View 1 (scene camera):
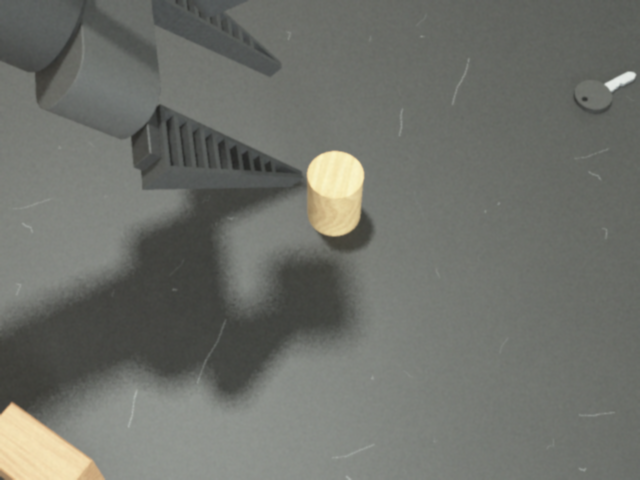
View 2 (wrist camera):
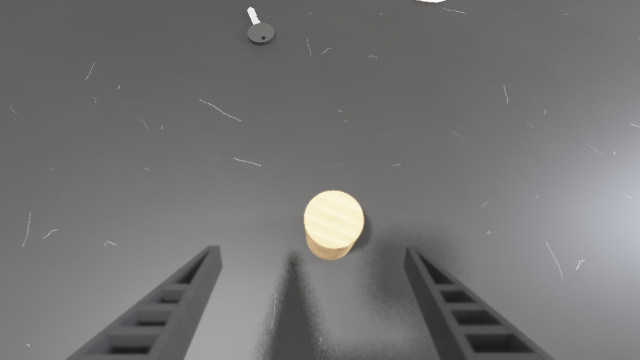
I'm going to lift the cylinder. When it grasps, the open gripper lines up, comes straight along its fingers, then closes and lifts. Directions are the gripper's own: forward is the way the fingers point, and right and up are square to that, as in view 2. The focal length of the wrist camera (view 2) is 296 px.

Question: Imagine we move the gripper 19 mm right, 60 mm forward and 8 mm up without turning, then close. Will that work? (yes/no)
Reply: no

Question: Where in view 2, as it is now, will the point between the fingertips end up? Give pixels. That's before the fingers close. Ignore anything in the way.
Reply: (348, 176)
